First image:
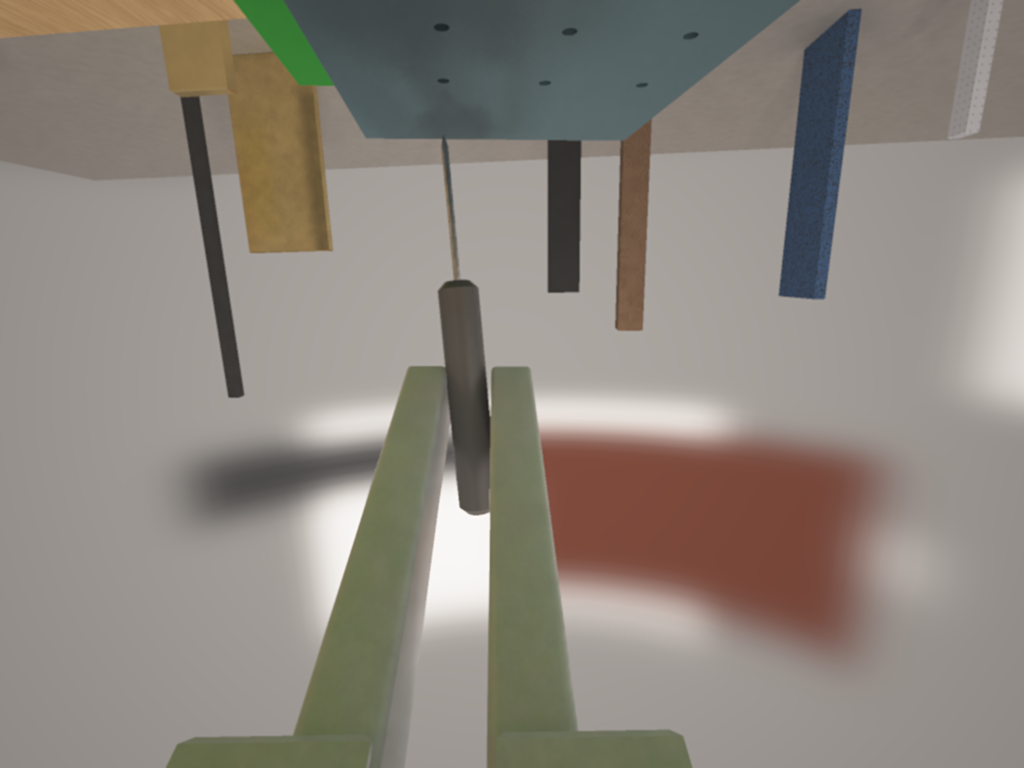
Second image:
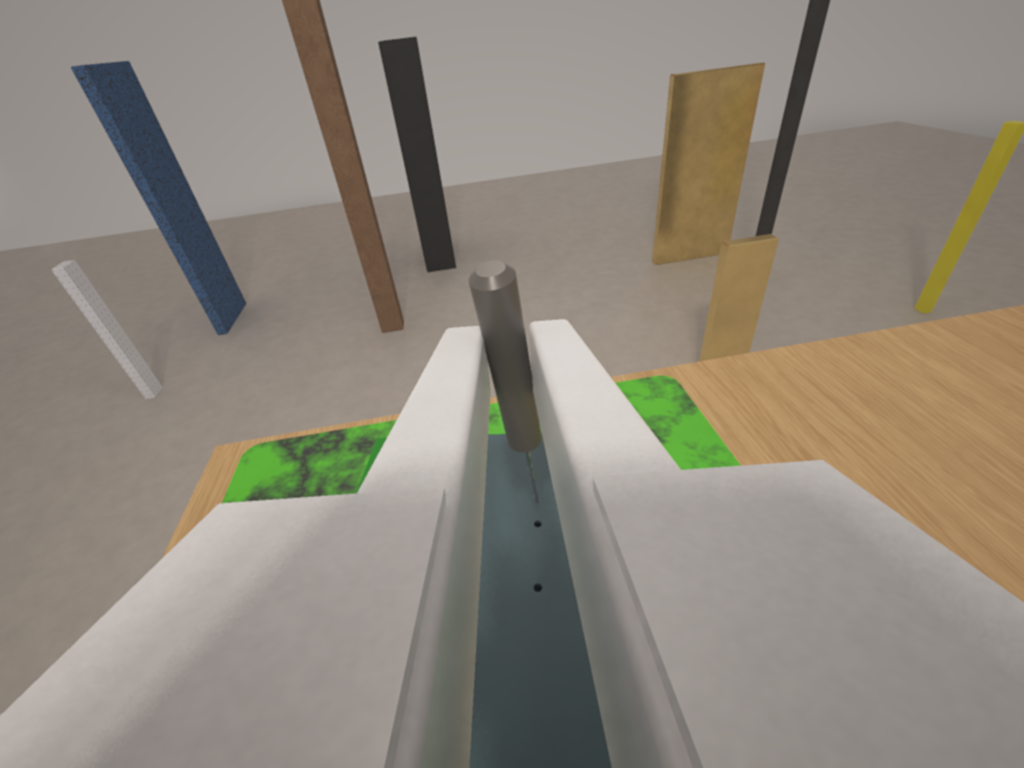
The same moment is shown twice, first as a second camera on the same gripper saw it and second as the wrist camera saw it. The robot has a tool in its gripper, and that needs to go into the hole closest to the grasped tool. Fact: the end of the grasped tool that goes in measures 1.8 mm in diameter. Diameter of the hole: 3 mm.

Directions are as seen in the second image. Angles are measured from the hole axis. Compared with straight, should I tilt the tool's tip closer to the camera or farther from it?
Closer to the camera.
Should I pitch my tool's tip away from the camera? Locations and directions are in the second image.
No.
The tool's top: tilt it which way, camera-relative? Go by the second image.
Away from the camera.
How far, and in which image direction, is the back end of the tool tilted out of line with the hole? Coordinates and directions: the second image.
3° to the left
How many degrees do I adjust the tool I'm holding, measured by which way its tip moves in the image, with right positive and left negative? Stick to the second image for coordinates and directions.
-3°
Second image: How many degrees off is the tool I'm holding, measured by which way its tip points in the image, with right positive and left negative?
3°
